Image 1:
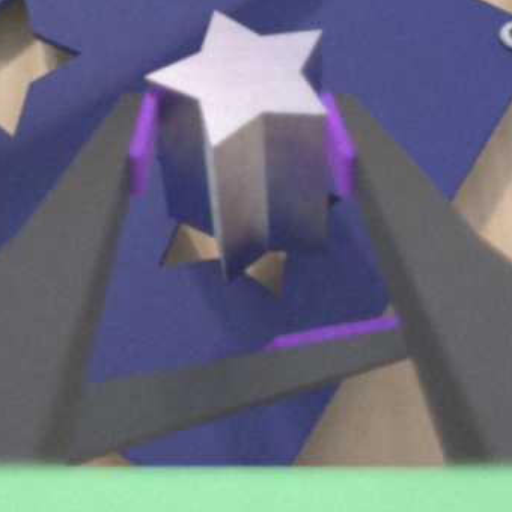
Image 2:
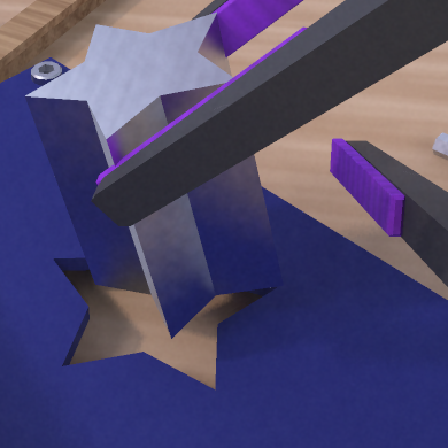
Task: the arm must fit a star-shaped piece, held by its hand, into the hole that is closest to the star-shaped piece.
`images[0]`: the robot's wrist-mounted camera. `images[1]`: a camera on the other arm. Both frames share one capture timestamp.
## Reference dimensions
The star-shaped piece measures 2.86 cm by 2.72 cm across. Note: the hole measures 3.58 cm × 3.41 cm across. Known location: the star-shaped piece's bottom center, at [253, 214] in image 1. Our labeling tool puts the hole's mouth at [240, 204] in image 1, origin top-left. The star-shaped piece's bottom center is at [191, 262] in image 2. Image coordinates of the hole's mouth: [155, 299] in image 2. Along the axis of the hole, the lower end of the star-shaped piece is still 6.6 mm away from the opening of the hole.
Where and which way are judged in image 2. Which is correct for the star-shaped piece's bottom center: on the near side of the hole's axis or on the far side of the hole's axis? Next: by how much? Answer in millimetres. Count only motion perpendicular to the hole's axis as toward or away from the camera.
far side, 1.5 mm
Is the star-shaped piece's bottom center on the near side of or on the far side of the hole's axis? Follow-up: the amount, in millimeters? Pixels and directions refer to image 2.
far side, 1.5 mm
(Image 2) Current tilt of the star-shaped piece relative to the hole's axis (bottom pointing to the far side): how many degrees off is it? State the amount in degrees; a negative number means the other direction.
-2
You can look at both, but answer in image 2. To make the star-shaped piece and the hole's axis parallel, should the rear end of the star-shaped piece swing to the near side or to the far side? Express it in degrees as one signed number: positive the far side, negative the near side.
-2
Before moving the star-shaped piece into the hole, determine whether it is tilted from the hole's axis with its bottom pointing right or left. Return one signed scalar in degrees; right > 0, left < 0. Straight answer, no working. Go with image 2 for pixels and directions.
13
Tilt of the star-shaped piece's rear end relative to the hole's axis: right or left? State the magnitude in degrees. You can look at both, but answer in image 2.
left, 13 deg
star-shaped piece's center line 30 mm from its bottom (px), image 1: [246, 97]
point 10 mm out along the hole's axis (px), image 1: [238, 180]
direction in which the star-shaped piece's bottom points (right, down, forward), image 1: [0.06, 0.68, 0.73]
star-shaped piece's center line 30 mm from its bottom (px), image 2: [144, 101]
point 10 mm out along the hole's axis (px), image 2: [155, 253]
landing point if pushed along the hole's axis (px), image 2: [191, 293]
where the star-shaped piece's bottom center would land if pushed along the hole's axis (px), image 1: [254, 230]
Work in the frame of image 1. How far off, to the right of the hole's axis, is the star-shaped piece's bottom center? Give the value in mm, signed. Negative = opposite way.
2.3
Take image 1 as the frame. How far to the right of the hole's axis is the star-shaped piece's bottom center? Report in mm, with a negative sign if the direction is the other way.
2.3
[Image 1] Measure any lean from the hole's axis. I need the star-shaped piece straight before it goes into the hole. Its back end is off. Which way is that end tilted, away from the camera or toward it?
Away from the camera.
